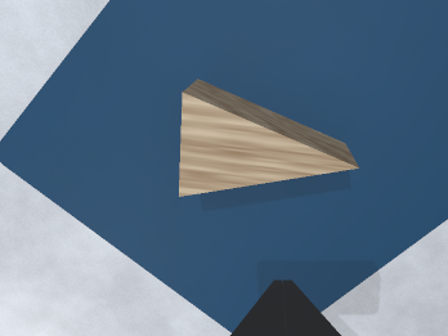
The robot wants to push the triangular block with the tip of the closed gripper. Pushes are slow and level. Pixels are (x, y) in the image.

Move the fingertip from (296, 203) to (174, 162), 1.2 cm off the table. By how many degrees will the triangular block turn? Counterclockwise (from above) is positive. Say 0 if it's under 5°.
-21
